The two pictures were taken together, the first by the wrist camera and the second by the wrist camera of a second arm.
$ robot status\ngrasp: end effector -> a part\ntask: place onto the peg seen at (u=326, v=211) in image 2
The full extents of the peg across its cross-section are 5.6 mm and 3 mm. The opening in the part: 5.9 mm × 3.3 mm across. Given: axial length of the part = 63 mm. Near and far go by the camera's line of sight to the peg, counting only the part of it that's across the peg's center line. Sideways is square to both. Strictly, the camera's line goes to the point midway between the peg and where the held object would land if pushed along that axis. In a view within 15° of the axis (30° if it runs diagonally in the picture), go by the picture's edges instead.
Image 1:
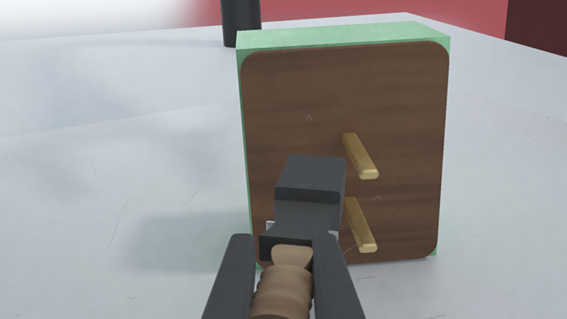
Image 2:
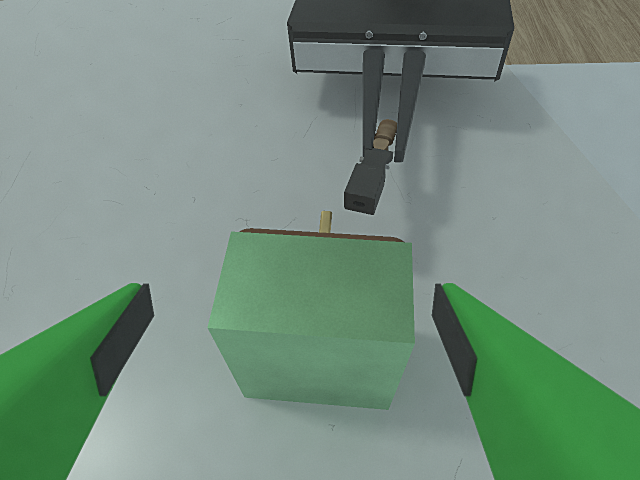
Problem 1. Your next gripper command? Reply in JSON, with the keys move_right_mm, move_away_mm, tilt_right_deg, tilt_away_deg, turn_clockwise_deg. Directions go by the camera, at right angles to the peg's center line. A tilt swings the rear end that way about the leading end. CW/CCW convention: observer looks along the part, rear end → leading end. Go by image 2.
{"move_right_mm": -15.7, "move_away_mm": 2.9, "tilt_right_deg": -14, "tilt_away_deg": -1, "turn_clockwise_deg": -3}

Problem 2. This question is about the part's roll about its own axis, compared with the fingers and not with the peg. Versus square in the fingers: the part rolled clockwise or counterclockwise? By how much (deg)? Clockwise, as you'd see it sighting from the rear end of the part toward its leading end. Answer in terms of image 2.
0°
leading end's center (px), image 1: (316,177)
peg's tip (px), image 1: (369,175)
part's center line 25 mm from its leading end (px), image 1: (304,221)
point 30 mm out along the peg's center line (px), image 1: (397,225)
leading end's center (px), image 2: (359,204)
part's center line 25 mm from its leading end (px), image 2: (372,169)
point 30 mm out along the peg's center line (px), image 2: (331,168)
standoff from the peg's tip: 4.2 mm
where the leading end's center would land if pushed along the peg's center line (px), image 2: (358,210)
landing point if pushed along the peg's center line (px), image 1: (314,171)
